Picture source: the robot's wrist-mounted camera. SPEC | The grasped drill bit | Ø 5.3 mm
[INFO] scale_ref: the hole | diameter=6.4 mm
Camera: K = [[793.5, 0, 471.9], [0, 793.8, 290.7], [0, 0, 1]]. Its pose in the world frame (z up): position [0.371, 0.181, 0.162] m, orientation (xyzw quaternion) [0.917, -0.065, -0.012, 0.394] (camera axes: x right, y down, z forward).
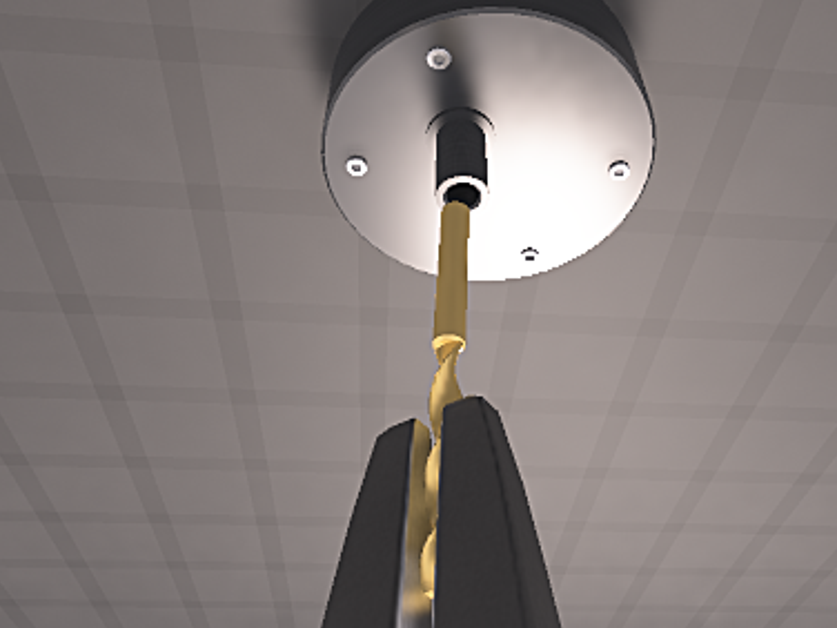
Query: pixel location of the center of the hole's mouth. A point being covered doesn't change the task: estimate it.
(462, 197)
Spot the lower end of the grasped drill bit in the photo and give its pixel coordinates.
(455, 210)
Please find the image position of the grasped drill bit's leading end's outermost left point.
(444, 210)
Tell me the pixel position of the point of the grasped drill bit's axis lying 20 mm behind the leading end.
(451, 291)
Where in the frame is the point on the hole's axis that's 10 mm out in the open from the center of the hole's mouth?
(463, 232)
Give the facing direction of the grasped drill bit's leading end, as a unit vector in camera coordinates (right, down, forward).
[0.02, -0.75, 0.66]
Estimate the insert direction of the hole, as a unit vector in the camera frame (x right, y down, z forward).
[-0.03, -0.72, 0.69]
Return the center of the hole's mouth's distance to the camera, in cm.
15.4 cm
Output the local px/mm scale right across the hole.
5.2
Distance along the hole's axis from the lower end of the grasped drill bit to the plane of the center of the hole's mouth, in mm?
5.9 mm
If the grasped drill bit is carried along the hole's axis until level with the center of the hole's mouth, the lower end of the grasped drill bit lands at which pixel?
(455, 190)
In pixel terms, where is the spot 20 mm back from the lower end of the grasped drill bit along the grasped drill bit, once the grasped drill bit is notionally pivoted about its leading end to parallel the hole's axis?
(457, 288)
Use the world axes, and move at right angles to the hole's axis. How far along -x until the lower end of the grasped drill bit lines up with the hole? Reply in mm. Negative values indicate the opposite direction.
-1.1
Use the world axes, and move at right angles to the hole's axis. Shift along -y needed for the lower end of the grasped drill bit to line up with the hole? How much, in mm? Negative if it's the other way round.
2.0
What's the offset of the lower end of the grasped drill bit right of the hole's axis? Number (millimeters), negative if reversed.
-1.4
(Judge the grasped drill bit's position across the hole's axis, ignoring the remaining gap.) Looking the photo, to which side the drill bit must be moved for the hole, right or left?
Right
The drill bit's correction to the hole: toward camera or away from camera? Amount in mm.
Away from camera, 1.8 mm.
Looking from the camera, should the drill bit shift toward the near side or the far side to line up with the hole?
Far side
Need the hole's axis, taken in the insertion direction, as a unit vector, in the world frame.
[0.00, 0.00, -1.00]
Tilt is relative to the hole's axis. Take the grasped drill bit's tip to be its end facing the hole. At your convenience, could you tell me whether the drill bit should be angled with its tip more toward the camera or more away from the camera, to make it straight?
Away
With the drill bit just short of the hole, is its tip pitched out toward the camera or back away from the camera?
Out toward the camera
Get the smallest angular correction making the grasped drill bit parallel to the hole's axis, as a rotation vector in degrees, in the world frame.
[-2, 3, 0]
